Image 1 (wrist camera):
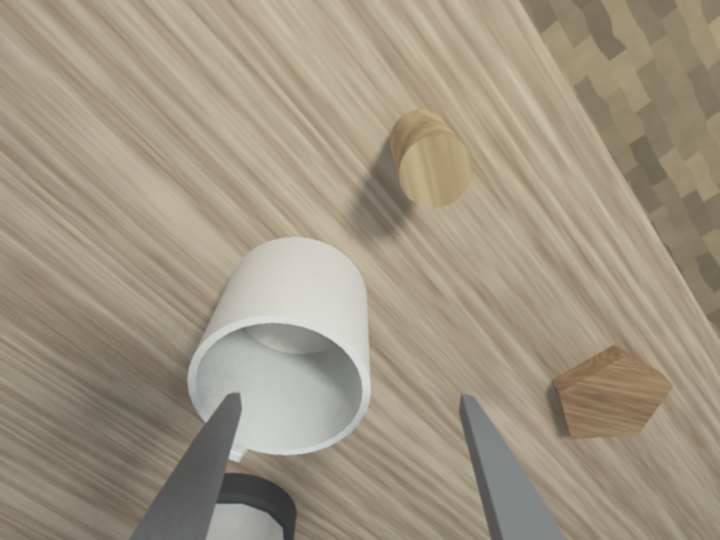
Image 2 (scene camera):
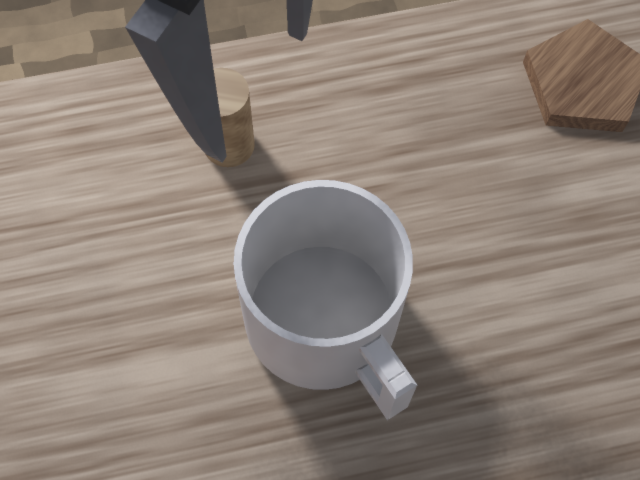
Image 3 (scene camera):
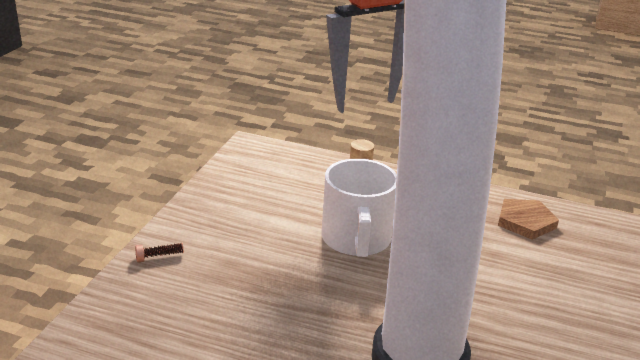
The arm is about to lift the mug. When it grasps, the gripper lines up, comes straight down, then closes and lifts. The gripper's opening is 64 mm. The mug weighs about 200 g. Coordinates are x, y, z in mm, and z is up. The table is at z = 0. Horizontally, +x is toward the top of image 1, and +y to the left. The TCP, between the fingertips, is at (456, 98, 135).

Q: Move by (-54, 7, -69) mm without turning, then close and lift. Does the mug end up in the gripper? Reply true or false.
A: true

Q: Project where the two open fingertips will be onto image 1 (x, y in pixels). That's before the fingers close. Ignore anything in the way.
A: (269, 381) and (404, 382)

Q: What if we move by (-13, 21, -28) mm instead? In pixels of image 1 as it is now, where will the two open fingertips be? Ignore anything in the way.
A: (202, 371) and (382, 373)

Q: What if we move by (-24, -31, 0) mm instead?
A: (347, 457) and (548, 458)

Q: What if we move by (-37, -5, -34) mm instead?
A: (285, 409) and (447, 410)

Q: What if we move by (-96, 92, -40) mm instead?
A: (83, 496) and (223, 496)

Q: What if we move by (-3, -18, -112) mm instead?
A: (324, 244) and (451, 246)

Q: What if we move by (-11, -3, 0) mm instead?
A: (256, 426) and (467, 428)

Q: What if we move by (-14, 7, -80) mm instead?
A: (266, 297) and (407, 299)
